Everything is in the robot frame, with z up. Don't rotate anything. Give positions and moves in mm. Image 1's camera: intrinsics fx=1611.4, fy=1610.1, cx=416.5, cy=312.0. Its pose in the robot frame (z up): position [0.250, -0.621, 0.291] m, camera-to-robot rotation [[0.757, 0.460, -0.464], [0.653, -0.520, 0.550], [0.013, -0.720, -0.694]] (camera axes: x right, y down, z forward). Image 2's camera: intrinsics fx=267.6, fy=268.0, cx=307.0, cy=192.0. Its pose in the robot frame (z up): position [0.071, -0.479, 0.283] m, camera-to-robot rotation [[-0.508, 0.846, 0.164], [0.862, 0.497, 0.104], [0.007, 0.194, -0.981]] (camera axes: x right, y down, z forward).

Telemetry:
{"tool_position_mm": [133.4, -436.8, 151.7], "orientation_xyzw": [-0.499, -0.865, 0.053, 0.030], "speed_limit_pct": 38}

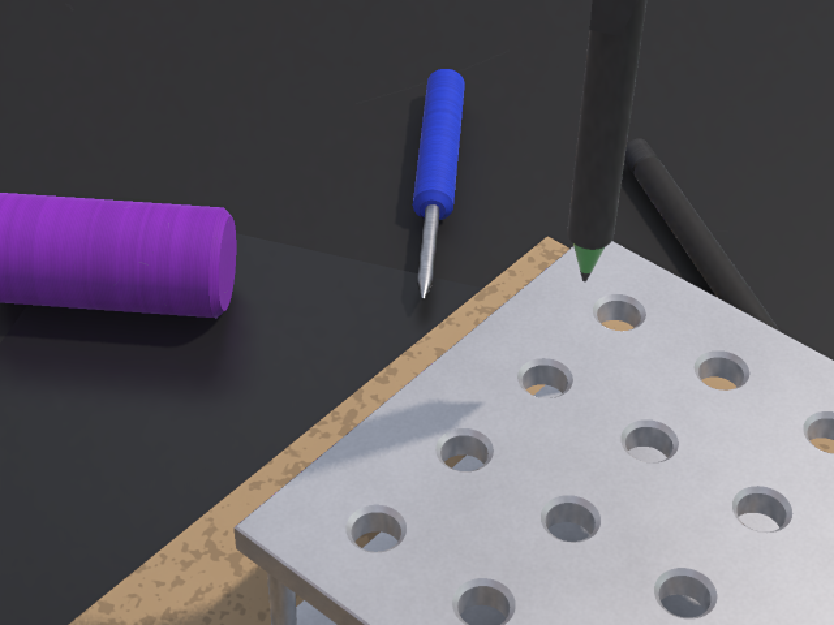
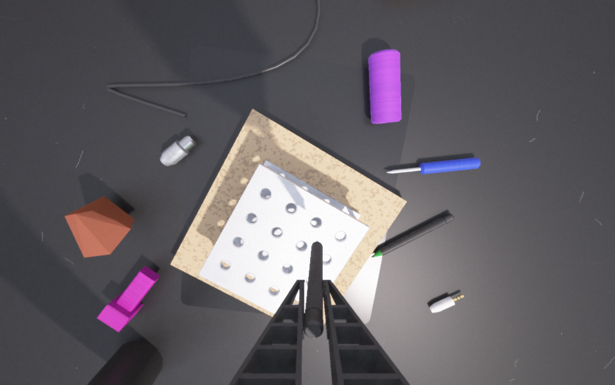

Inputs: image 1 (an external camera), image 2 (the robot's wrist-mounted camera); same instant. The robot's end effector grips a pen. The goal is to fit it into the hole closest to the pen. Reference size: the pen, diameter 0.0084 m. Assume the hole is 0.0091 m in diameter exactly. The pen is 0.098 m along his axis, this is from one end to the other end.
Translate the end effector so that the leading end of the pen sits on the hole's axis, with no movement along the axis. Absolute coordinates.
[128.6, -439.4, 151.7]

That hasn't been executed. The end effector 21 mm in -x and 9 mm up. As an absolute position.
[112.4, -436.8, 160.7]
